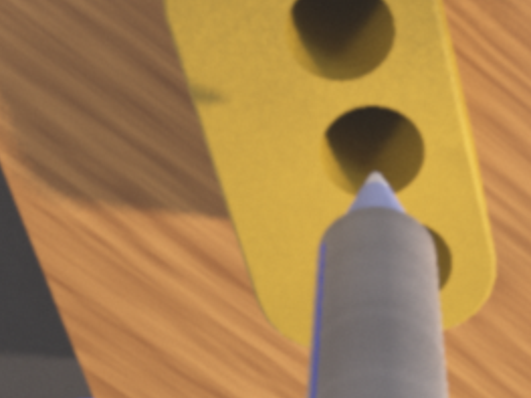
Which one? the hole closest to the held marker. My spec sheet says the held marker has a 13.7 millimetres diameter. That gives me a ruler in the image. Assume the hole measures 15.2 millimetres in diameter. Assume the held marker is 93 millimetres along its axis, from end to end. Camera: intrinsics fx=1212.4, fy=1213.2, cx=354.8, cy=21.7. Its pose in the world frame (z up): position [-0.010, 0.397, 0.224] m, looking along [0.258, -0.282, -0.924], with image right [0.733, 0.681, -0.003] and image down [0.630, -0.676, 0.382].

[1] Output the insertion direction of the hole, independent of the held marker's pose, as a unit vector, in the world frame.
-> [0.00, 0.00, -1.00]

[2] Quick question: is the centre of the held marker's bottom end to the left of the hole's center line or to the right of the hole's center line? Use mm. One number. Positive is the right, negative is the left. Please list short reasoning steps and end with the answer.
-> Leading end at (375, 177), hole at (372, 152)
Gap along the axis ≈ 16.4 mm
Pushed straight in, it lands at (374, 119)
Its miss has a component of 2.6 px to the right
Scale that way ≈ 7.02 px/mm
Offset = 2.6 / 7.02 = 0.4 mm
=> 0.4

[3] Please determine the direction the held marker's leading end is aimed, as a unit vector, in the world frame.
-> [0.01, 0.01, -1.00]

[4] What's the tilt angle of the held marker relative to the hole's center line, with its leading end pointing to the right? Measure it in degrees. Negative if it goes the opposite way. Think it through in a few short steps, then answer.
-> Leading end at (375, 177)
30 mm back along its center line: (376, 318)
If it were straight, that would be at (379, 318)
The difference has a component of 2.6 px to the left
At about 9.41 px/mm, that's 2.6 / 9.41 = 0.3 mm
Its back end leans asin(0.3 / 30) = 1° that way, so its leading end points to the right
=> 1

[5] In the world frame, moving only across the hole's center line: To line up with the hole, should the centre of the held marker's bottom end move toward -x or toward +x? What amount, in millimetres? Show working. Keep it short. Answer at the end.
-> Move to the right ≈ -0.4 mm, along [0.71, 0.70, 0.00]
Move further from the camera ≈ 5.3 mm, along [0.70, -0.71, 0.00]
x: -0.4 × 0.71 + 5.3 × 0.7 = 3.4 mm
=> +x, 3.4 mm

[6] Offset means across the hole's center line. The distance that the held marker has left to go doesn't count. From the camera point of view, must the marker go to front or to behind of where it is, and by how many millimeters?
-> To behind, 5.3 mm

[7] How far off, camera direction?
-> 5.3 mm too close to the camera.

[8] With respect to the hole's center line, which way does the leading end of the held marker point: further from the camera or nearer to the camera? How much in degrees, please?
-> 0°

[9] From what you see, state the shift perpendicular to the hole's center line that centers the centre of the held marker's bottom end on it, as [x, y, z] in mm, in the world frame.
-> [3.4, -4.0, 0.0]

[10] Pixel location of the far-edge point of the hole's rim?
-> (373, 198)

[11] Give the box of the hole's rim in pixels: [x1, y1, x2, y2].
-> [319, 105, 425, 198]

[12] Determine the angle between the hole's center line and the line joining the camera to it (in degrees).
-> 29°

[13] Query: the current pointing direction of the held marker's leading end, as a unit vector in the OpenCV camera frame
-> [0.01, -0.38, 0.92]

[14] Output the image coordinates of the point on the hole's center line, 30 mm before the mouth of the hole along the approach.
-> (374, 272)

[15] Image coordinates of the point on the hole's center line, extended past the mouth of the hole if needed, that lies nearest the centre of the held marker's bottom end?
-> (373, 212)
